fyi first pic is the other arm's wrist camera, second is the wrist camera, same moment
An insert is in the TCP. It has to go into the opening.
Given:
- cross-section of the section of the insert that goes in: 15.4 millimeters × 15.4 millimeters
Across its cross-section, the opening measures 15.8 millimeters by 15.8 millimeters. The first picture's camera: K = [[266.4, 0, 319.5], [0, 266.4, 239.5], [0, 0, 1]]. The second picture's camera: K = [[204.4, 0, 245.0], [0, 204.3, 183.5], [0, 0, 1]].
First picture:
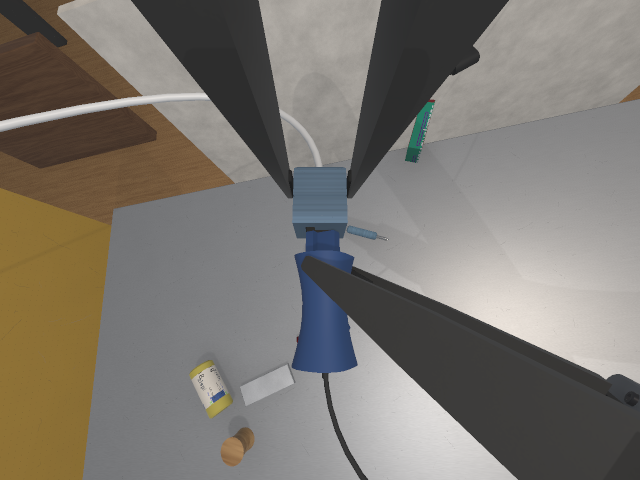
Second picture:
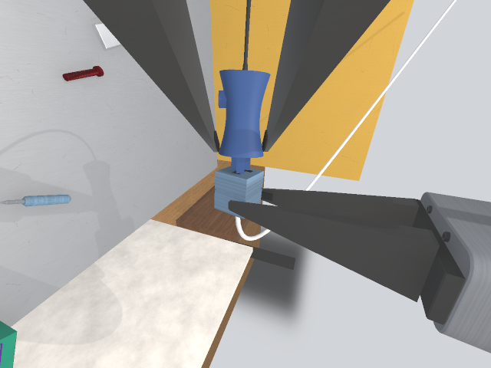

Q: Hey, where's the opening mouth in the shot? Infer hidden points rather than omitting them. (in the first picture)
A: (319, 231)
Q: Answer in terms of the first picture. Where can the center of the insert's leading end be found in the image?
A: (324, 233)
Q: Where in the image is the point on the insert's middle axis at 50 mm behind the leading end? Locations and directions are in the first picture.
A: (325, 326)
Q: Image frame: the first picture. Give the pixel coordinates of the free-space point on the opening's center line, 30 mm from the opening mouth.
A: (319, 284)
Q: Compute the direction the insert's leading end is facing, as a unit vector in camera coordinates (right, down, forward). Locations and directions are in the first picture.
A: [0.00, -0.97, 0.26]
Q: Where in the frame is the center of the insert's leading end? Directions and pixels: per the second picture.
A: (240, 170)
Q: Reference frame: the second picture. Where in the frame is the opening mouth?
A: (240, 171)
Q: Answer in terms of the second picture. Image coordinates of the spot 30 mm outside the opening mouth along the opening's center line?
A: (243, 133)
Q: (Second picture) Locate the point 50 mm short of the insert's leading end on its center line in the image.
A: (243, 103)
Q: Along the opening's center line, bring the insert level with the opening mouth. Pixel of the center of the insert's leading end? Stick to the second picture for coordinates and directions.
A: (240, 172)
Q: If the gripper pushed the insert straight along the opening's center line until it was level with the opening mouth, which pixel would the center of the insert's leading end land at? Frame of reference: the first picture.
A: (324, 230)
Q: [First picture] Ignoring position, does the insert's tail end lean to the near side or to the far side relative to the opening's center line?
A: Far side
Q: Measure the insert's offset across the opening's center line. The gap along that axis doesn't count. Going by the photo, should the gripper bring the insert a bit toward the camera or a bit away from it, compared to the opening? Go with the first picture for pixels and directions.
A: A bit away from the camera, 1.5 mm.
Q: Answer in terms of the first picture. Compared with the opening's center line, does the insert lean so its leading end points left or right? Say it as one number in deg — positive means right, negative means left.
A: 0.1
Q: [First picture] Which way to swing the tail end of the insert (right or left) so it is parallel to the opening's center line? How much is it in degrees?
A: Right, 0.1°
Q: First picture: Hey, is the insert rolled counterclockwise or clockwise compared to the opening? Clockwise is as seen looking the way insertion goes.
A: Counterclockwise
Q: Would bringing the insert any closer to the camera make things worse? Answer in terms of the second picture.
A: Yes
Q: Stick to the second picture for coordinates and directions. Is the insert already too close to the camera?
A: Yes
